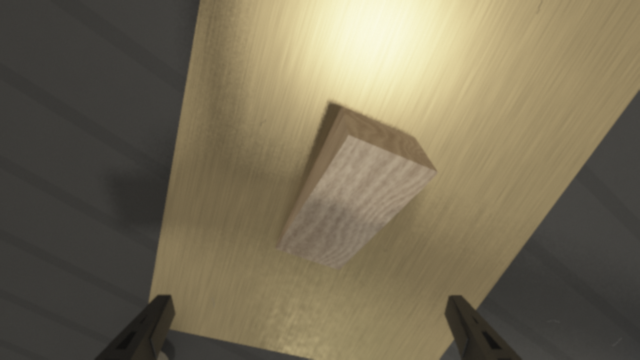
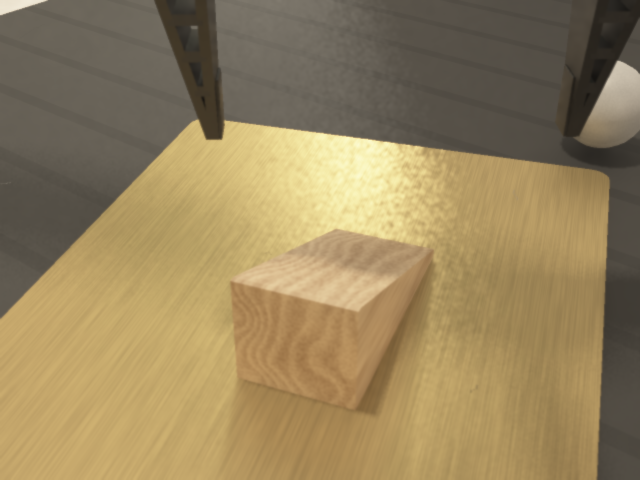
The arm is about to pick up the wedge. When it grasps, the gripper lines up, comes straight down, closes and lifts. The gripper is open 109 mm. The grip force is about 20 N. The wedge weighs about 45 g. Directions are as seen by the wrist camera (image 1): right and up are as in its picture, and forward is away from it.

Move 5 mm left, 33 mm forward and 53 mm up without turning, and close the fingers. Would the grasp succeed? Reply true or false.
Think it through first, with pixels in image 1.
Open fingertips: (190, 172) and (412, 174)
Their height above the table: 8 mm
Way in: clear.
The fingers overlap it by 25 mm from their tips.
Width at the pads: 41 mm
Once gripped, the pads press on it about 10° from head-on.
Weight: about 45 g
Center of mass: (352, 188), 7 mm horizontally from the middle of where it's gripped
The pads can hold that.
Answer: true
